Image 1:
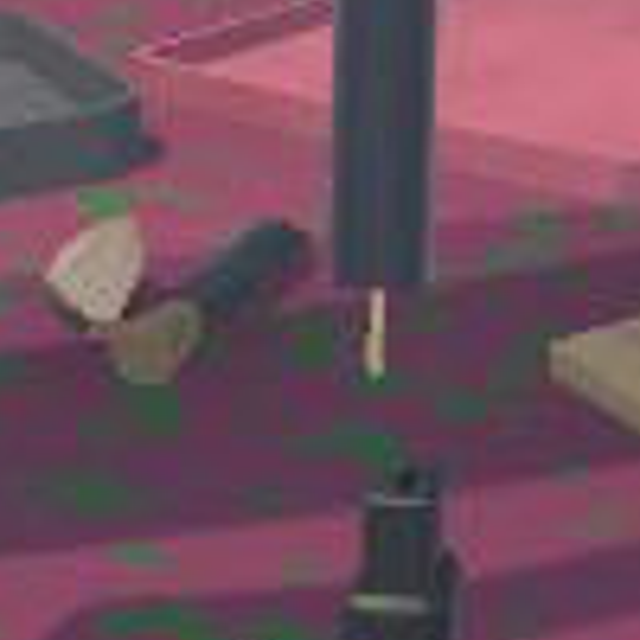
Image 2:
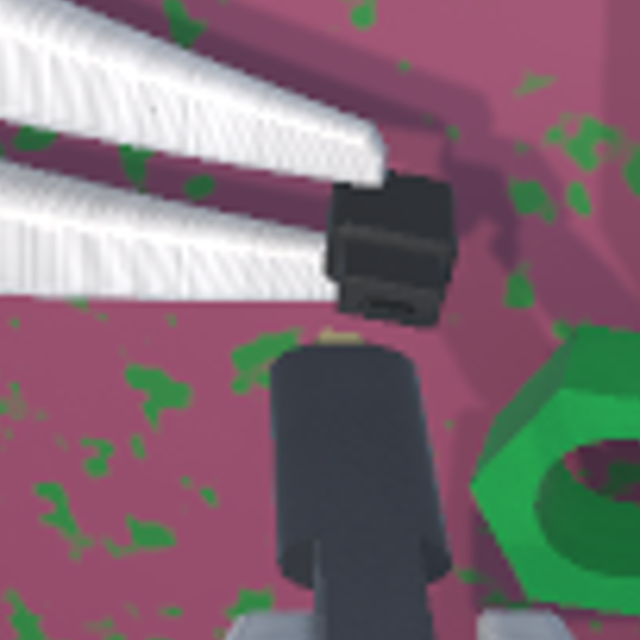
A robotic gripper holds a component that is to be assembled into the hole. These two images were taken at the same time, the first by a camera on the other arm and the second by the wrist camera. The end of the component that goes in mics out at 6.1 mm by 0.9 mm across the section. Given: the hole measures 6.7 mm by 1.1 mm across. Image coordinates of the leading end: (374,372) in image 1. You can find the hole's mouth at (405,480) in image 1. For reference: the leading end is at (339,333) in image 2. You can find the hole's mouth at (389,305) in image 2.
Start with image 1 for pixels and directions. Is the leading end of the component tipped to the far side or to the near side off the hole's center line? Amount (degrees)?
near side, 5°

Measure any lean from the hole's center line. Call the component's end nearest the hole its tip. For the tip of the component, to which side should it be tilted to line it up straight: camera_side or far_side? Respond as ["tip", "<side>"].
["tip", "far_side"]

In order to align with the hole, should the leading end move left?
no

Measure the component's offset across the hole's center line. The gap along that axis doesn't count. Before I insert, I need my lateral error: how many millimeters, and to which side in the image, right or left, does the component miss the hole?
2.5 mm, left

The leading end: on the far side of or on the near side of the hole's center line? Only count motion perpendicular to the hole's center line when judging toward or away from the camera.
near side
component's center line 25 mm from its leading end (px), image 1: (385,42)
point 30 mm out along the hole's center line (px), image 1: (412,104)
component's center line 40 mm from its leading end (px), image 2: (370,607)
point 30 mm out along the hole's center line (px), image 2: (388,479)
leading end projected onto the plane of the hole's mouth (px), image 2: (342,281)
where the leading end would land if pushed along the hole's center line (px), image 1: (372,498)

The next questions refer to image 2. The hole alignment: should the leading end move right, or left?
right

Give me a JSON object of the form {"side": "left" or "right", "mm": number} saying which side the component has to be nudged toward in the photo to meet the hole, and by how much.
{"side": "right", "mm": 5.0}
